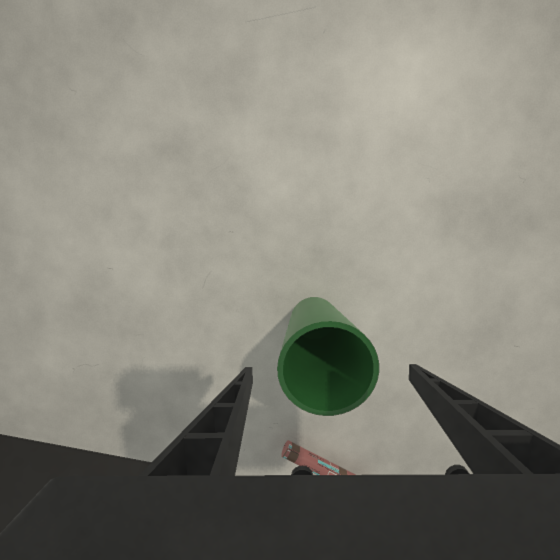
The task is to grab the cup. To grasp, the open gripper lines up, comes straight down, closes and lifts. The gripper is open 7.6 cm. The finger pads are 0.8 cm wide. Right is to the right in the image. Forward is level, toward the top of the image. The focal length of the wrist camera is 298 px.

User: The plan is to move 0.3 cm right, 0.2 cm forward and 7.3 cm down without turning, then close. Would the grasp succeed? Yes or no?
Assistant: Yes

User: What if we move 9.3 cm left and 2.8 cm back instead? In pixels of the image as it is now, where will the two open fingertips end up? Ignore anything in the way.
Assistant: [74, 421] and [220, 420]

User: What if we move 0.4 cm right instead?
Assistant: [260, 374] and [417, 372]

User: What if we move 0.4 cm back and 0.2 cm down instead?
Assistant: [253, 380] and [406, 377]

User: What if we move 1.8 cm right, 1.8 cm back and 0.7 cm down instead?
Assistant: [289, 400] and [436, 399]
